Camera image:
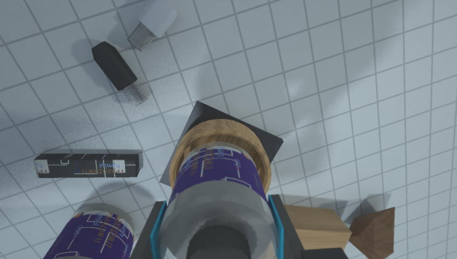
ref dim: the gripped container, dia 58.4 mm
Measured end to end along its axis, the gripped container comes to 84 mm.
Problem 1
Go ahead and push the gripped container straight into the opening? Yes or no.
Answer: Yes. It's lined up and straight, so guide it straight in.
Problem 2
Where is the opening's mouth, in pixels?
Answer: (220, 177)
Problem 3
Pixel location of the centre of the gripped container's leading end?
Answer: (218, 177)
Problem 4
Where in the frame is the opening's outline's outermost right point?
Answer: (265, 176)
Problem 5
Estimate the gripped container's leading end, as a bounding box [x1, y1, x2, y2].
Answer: [181, 143, 254, 208]
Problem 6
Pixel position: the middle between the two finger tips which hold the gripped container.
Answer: (218, 215)
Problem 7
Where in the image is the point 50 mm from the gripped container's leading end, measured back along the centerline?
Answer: (218, 220)
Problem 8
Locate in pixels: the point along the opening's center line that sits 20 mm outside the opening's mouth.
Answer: (221, 191)
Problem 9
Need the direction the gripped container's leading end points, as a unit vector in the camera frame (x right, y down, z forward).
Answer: [-0.05, -0.31, 0.95]
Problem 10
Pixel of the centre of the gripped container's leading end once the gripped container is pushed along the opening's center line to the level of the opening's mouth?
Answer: (218, 175)
